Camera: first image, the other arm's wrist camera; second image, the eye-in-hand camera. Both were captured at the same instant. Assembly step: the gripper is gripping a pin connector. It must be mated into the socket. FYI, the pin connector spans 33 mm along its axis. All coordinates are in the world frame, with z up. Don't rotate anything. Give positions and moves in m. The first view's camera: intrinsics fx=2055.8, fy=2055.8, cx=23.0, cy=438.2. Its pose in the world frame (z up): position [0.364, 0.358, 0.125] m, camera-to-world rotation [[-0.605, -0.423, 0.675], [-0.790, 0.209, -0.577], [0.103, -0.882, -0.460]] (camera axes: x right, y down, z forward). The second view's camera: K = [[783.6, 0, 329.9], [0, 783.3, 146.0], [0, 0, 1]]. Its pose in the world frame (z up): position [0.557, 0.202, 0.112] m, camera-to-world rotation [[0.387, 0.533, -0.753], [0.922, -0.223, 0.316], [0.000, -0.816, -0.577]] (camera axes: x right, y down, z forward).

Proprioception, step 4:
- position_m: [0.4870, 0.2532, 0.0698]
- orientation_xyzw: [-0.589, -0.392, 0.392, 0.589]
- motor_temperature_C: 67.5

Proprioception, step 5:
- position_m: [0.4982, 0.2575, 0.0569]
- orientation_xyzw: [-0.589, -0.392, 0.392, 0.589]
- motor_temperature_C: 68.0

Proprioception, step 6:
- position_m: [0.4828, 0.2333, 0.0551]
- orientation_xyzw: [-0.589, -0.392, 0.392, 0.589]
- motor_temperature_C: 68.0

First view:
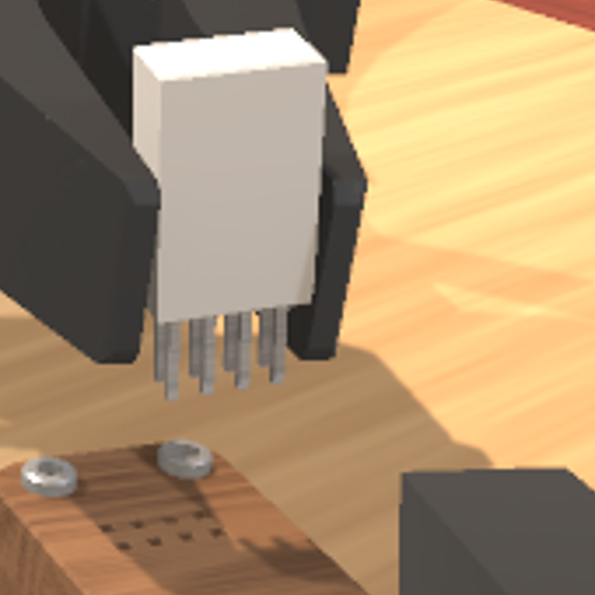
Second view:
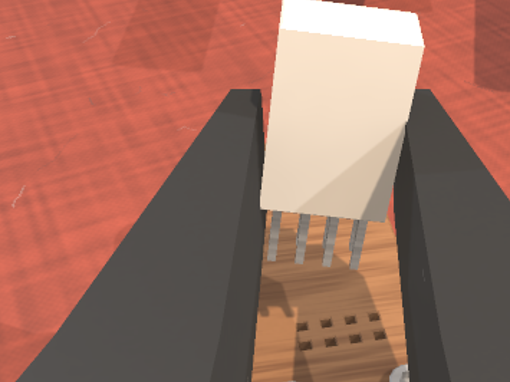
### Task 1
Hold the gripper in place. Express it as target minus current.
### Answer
[0.0000, 0.0000, 0.0000]
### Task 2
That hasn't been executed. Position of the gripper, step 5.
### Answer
[0.4982, 0.2575, 0.0569]
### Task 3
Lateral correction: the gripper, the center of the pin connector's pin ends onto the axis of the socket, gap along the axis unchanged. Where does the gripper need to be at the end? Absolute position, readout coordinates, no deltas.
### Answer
[0.4833, 0.2371, 0.0551]
